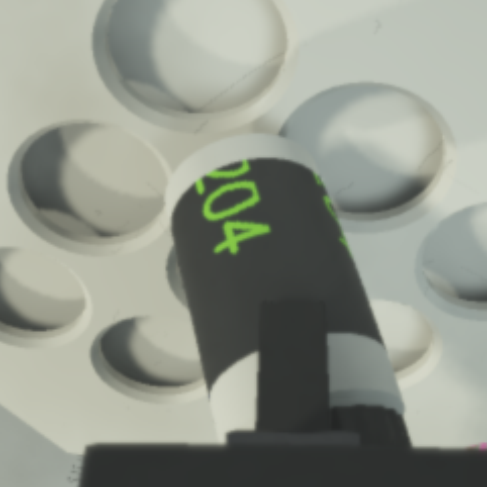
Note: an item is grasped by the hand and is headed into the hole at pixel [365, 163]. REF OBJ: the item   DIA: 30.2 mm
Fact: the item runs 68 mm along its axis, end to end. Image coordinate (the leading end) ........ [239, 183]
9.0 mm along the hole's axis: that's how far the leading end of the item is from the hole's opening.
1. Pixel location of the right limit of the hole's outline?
[447, 165]

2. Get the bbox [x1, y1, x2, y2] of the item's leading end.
[173, 134, 304, 226]

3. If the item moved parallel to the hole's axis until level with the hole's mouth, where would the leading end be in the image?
[241, 159]

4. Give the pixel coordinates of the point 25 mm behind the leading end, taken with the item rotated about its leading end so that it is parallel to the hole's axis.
[232, 265]

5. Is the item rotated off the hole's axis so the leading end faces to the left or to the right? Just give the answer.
Left

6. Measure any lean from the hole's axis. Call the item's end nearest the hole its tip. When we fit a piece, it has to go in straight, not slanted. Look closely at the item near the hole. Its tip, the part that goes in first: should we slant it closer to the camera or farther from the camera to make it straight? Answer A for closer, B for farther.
B
